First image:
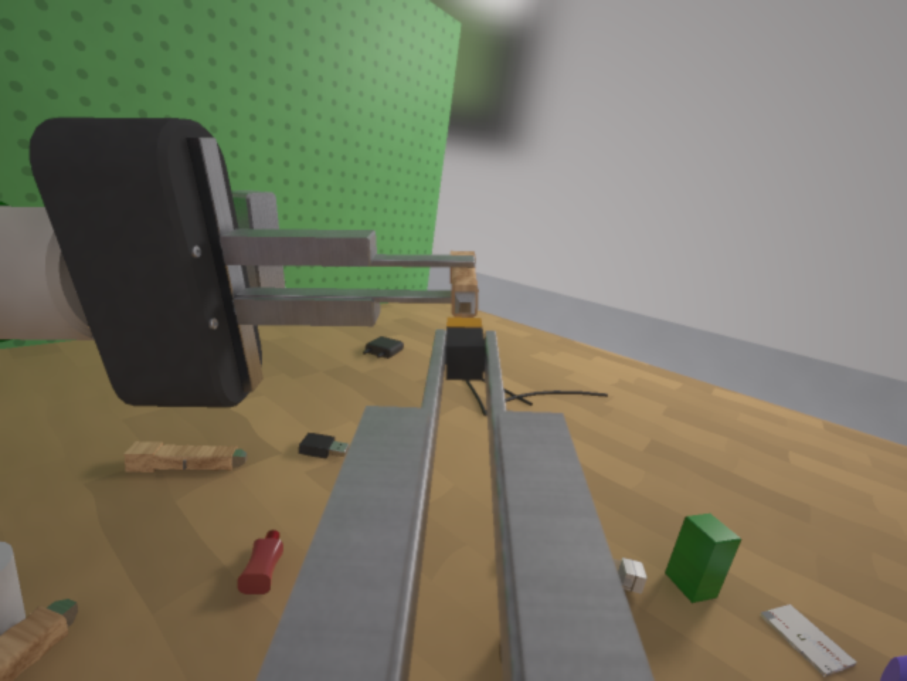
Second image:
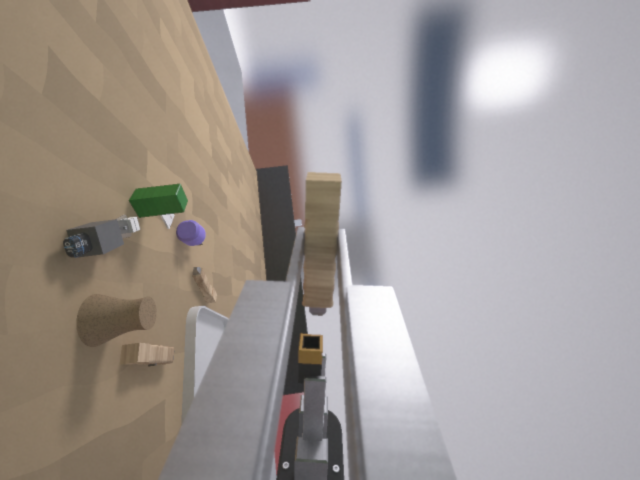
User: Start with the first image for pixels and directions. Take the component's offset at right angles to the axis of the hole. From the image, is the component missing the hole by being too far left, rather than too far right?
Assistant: No

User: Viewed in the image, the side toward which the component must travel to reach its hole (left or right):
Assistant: Left

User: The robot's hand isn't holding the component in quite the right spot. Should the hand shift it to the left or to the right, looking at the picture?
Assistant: It should shift it to the left.

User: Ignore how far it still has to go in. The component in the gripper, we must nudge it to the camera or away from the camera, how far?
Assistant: Away from the camera, 2 mm.
